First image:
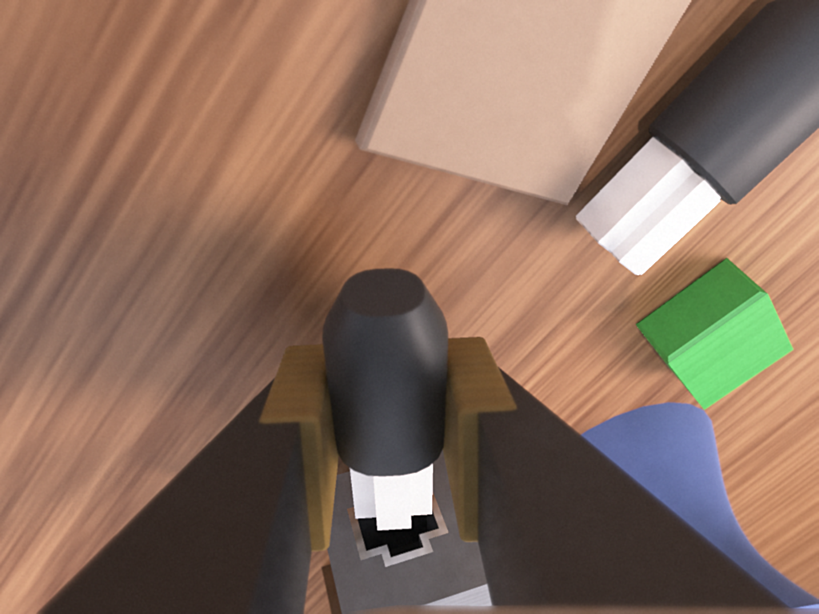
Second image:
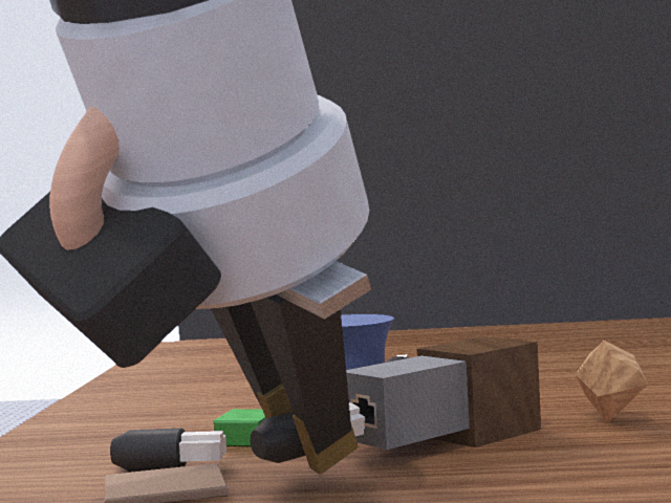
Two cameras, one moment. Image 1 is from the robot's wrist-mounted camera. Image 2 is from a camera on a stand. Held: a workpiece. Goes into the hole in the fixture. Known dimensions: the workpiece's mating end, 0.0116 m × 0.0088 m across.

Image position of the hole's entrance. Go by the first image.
(396, 520)
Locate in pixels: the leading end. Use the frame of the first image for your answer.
(392, 498)
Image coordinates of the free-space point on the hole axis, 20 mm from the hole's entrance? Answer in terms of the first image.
(388, 445)
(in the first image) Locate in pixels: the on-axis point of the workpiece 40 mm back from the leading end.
(383, 298)
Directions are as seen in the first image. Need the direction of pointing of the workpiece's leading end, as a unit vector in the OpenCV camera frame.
[0.01, 0.78, 0.63]
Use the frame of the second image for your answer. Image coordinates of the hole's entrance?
(363, 413)
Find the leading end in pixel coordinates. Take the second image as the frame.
(354, 419)
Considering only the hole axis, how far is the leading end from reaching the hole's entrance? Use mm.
4.3 mm
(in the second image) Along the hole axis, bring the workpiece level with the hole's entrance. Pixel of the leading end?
(363, 417)
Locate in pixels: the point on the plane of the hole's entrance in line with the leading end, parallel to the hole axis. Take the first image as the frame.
(394, 513)
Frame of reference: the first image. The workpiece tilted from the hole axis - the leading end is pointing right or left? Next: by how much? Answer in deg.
left, 2°
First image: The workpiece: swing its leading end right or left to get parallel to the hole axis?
right
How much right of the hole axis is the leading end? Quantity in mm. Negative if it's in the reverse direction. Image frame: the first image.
-0.2
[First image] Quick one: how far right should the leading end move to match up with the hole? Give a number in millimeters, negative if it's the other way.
0.2
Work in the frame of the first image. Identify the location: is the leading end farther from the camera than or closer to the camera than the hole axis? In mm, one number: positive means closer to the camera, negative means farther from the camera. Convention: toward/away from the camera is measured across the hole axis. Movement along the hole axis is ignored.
-1.4
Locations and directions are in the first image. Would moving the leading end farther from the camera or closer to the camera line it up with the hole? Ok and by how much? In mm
closer, 1.4 mm
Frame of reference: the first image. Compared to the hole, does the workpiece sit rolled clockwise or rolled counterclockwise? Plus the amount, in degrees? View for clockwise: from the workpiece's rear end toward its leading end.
clockwise, 14°
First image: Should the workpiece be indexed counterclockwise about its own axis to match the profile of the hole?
yes
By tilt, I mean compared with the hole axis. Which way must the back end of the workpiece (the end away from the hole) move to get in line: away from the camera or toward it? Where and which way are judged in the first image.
Toward it
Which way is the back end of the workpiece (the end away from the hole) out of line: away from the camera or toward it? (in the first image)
Away from the camera
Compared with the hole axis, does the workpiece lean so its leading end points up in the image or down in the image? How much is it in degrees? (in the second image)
up, 1°
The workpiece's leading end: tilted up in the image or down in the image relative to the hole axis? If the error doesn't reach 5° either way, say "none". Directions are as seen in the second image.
none
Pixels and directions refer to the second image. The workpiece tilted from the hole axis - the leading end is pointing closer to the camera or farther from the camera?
closer
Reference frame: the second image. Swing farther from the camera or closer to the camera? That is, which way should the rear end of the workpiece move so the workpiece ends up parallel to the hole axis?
closer
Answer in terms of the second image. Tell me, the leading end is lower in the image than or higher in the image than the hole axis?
lower
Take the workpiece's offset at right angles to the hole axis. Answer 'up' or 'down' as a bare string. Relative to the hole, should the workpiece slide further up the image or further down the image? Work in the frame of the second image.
up
